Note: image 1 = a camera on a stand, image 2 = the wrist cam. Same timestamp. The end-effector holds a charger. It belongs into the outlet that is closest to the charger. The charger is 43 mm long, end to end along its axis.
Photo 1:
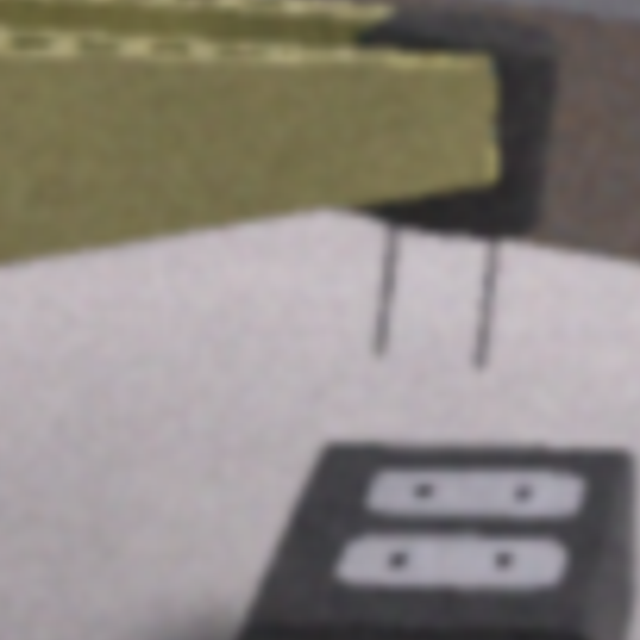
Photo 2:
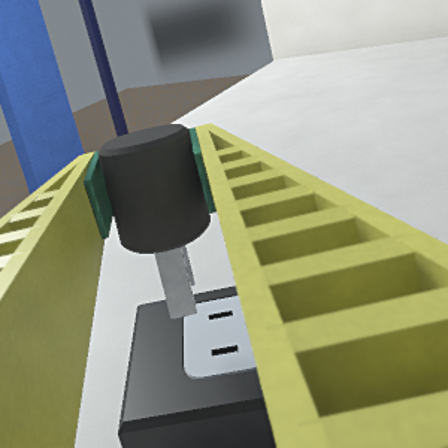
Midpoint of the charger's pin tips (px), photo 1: (430, 357)
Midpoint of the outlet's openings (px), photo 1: (473, 492)
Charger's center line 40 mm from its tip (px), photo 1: (466, 47)
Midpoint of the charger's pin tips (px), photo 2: (183, 300)
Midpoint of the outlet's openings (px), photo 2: (222, 331)
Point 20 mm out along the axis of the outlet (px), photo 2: (205, 266)
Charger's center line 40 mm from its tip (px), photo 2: (145, 146)
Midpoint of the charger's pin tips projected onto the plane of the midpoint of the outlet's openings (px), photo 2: (198, 354)
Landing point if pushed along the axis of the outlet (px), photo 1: (431, 478)
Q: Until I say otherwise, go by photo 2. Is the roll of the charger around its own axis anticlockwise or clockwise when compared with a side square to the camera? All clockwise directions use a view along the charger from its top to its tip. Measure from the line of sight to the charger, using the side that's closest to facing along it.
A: Clockwise
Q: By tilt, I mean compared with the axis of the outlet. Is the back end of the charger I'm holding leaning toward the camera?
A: No.
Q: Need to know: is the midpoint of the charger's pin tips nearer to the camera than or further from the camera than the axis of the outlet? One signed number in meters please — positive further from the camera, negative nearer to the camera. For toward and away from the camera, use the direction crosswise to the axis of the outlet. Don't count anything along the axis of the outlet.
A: -0.0050
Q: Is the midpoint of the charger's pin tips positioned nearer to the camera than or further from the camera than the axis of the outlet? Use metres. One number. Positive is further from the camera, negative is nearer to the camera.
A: -0.0050
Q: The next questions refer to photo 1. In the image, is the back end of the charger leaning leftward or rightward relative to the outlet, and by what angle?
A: Rightward, 7°
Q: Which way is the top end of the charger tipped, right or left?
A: It's tipped right.
